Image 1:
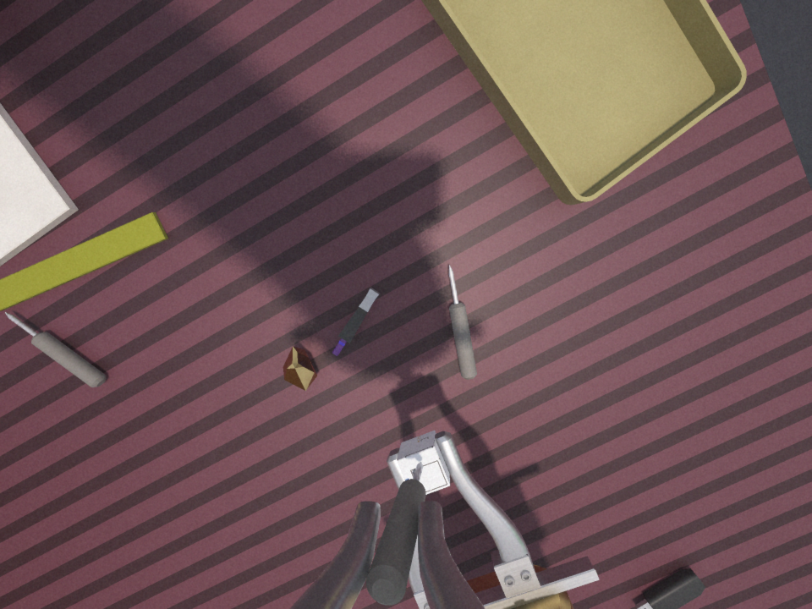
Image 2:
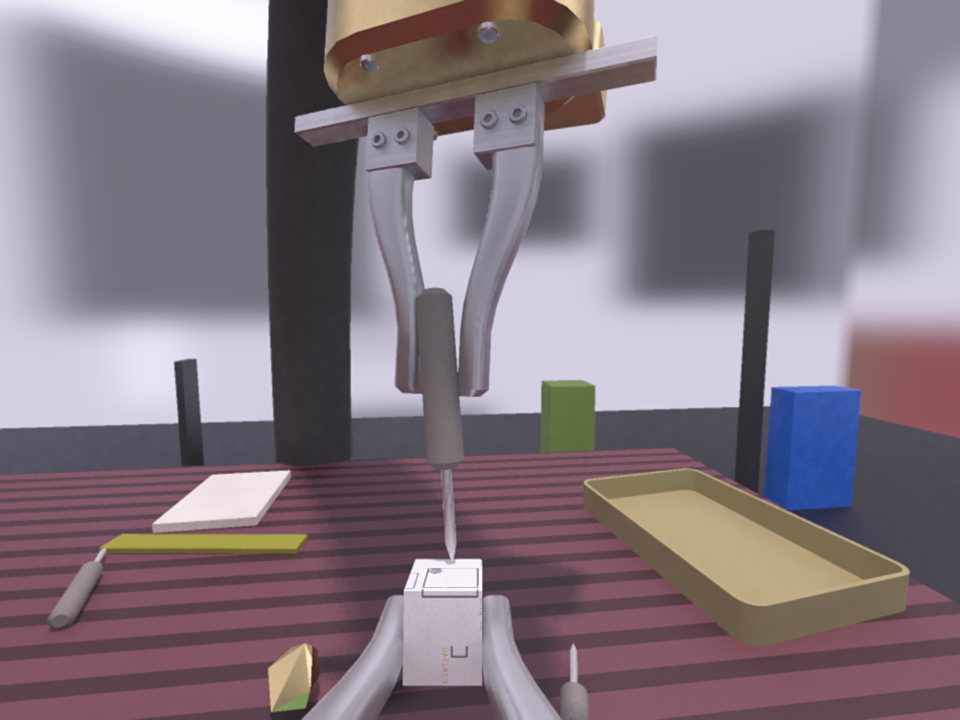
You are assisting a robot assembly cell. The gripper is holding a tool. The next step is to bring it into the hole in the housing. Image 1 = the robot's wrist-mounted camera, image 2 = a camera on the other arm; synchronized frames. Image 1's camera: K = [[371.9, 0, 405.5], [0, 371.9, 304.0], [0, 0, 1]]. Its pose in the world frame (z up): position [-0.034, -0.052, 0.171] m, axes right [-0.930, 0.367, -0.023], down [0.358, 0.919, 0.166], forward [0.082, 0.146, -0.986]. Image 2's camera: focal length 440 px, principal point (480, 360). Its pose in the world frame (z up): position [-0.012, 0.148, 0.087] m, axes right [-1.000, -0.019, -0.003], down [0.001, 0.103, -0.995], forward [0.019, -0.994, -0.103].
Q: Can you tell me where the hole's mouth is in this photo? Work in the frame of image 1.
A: (416, 472)
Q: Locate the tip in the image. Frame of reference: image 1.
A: (421, 462)
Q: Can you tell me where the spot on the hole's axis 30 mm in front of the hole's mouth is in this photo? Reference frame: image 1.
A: (411, 510)
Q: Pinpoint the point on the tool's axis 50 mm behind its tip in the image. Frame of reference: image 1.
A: (400, 532)
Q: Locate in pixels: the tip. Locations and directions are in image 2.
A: (452, 560)
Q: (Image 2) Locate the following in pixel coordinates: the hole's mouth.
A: (435, 570)
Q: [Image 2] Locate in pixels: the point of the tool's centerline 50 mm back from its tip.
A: (439, 372)
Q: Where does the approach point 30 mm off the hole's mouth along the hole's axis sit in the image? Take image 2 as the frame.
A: (436, 452)
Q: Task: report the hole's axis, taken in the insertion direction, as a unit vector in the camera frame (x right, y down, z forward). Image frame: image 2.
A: [0.00, 1.00, -0.07]
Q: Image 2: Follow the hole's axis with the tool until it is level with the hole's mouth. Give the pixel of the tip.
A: (452, 564)
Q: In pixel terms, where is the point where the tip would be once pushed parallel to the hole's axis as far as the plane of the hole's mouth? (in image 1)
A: (421, 461)
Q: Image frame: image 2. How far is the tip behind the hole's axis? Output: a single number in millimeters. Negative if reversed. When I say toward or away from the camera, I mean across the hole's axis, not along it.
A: 3.5
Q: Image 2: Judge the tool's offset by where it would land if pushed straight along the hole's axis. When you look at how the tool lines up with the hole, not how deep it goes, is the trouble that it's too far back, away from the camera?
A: Yes
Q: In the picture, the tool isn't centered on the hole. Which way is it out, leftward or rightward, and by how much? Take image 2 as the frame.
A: Rightward, 4.3 mm
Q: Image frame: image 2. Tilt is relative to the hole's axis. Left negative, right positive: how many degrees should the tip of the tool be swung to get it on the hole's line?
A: -4°
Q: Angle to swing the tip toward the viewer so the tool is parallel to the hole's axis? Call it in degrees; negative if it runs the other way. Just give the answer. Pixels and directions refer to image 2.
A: -2
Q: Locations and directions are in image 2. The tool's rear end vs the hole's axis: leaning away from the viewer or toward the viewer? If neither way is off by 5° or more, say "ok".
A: ok
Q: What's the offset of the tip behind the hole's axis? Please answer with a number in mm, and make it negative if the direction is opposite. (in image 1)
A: -5.3
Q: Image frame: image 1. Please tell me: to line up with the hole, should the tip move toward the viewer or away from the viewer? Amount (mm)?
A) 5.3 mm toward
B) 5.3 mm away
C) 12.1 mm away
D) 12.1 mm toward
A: B
